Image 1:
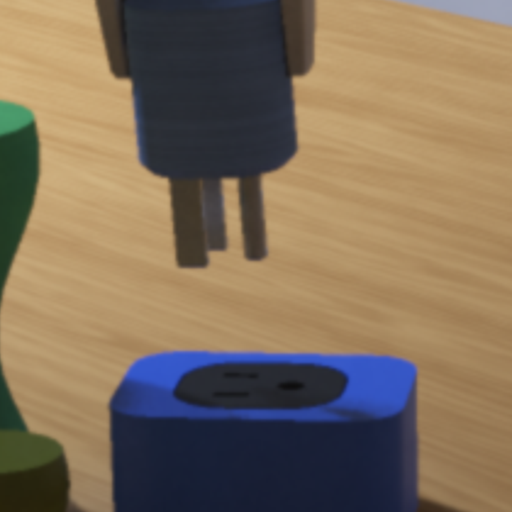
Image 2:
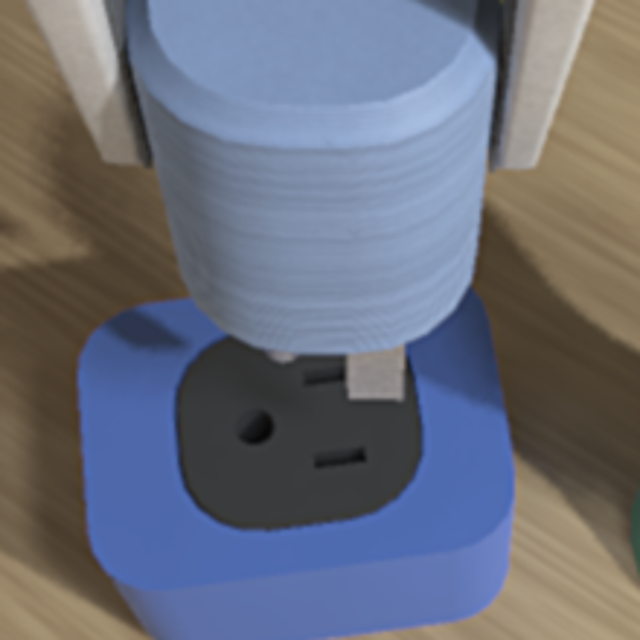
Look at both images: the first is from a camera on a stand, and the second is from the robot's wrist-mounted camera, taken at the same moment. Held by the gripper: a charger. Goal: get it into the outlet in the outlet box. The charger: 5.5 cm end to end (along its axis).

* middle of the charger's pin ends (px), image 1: [227, 258]
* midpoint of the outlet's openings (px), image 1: [261, 385]
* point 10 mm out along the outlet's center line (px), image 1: [260, 337]
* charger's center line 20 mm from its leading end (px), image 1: [219, 160]
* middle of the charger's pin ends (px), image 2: [333, 346]
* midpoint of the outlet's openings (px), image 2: [297, 421]
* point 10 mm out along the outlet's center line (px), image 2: [288, 385]
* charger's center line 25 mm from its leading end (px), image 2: [325, 217]
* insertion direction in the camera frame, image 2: [0.05, 0.30, 0.95]
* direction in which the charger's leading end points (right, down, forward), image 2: [-0.01, 0.30, 0.95]
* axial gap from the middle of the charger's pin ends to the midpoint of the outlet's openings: 24.8 mm
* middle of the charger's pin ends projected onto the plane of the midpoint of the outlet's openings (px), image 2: [349, 441]
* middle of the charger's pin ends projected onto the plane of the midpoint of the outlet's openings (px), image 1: [231, 378]
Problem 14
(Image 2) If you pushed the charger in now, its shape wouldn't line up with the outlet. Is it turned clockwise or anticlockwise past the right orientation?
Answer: It's turned clockwise past it.
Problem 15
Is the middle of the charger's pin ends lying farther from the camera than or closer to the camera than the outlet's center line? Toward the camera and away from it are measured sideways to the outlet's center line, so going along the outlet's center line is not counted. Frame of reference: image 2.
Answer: closer
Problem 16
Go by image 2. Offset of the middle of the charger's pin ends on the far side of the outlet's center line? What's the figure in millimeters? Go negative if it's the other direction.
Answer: -4.6
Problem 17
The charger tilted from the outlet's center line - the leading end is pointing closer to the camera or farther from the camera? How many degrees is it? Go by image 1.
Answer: 0.7 degrees closer
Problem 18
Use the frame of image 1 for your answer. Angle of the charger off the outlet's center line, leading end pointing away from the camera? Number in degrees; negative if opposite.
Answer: -0.7
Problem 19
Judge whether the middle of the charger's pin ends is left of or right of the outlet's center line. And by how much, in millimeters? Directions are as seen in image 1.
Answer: 6.0 mm left
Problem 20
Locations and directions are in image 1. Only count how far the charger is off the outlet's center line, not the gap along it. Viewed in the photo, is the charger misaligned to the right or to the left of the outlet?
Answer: Left
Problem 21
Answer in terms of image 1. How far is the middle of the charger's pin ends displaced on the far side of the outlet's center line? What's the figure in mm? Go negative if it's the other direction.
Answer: 5.2
